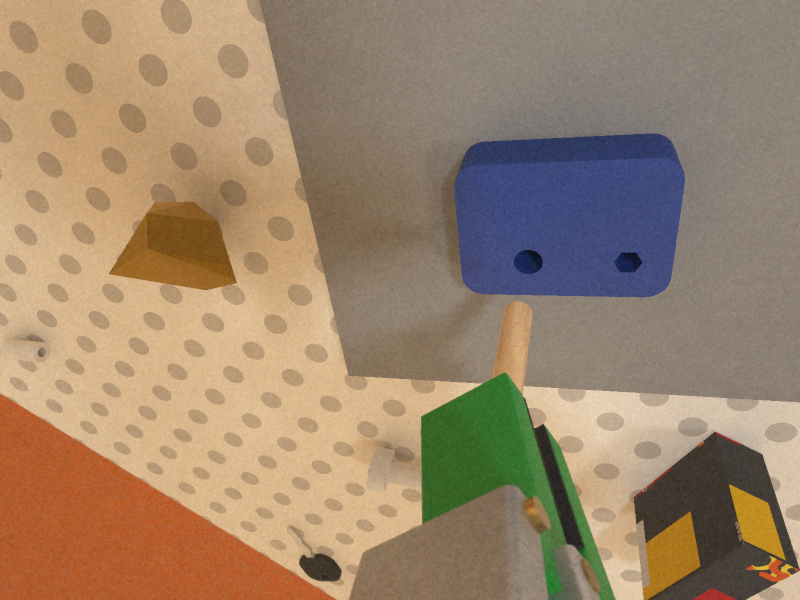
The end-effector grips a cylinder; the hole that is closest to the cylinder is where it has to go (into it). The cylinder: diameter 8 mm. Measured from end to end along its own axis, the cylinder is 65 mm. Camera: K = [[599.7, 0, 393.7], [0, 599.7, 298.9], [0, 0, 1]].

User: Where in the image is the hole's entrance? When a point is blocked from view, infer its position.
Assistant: [528, 262]
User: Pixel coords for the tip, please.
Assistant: [518, 311]
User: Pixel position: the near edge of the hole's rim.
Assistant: [529, 249]
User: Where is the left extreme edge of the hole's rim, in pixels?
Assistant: [513, 260]
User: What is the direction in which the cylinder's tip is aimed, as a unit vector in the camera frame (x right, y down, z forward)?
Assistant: [0.25, -0.54, 0.80]
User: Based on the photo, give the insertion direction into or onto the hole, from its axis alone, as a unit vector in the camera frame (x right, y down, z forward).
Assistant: [0.23, -0.57, 0.79]
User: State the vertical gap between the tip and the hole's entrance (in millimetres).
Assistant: 23.6
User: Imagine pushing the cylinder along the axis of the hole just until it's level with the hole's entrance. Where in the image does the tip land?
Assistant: [523, 267]
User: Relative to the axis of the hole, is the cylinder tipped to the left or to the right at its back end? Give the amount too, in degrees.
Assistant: 1° left
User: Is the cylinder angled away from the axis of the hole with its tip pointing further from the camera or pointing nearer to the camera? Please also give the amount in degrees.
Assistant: 2° further
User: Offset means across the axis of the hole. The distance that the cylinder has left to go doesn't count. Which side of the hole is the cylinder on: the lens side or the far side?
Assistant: the far side
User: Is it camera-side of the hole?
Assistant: No.
